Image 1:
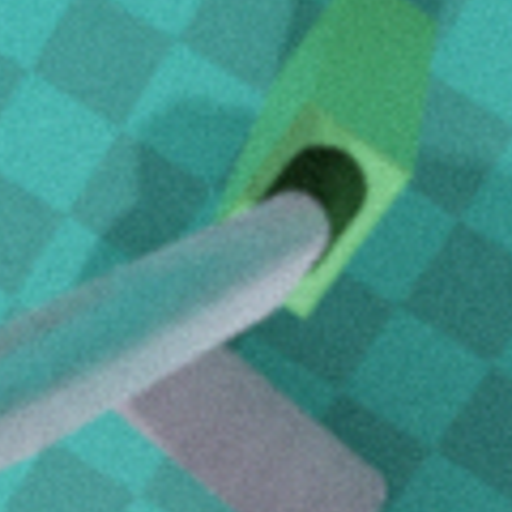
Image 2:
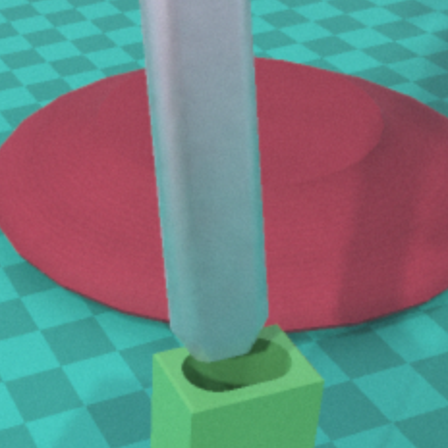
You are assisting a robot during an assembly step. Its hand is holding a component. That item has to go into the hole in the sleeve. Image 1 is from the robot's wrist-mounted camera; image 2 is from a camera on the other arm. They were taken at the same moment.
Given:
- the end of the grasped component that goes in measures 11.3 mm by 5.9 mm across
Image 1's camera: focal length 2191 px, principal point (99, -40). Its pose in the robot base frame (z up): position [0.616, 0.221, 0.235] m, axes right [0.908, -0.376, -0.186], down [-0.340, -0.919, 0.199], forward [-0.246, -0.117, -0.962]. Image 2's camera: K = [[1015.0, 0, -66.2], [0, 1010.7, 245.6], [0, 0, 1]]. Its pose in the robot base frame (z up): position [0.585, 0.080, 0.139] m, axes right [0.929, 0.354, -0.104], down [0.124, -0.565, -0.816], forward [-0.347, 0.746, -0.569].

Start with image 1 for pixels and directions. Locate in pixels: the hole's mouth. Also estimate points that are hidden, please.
(305, 211)

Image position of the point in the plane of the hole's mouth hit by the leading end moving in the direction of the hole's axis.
(293, 233)

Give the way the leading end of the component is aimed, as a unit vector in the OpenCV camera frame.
[0.40, -0.05, 0.92]

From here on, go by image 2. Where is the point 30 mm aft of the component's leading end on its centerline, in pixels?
(202, 98)

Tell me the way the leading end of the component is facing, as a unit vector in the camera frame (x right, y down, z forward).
[0.16, 0.93, 0.34]

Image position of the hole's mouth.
(236, 364)

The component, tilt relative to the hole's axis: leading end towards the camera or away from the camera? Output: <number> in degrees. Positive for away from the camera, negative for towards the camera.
-13

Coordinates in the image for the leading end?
(221, 351)

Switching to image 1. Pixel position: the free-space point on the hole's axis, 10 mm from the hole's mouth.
(293, 250)

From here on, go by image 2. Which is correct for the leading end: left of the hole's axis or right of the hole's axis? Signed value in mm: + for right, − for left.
-2

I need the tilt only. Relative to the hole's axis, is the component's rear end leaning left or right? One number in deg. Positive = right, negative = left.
-8

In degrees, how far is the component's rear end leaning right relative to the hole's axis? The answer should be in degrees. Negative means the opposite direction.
-8

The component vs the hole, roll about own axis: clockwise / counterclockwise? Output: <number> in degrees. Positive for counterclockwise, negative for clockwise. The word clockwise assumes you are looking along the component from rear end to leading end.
-1

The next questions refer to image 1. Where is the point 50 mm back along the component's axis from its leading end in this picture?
(41, 376)

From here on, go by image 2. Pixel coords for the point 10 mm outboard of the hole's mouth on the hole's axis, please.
(242, 297)

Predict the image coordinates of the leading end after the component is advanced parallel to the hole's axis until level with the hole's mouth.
(220, 370)

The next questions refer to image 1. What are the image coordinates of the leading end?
(290, 245)

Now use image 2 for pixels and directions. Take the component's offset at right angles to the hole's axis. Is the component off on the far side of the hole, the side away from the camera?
No

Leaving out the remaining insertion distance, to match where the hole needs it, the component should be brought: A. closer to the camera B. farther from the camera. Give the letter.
B

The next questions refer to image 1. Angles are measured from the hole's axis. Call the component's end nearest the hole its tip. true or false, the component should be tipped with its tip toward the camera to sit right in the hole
true

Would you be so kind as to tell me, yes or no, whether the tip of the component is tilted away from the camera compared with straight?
Yes
